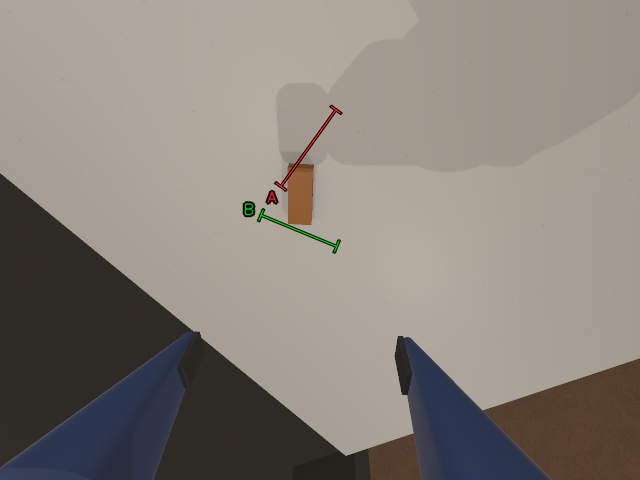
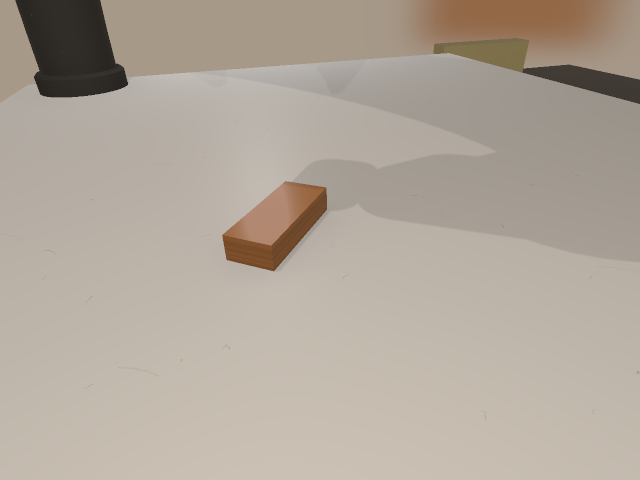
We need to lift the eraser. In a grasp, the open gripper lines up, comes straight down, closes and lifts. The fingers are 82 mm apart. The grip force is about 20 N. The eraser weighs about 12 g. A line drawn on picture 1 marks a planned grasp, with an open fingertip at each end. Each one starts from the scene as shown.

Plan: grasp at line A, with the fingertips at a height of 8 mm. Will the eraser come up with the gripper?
No

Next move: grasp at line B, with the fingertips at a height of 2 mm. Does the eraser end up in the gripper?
No
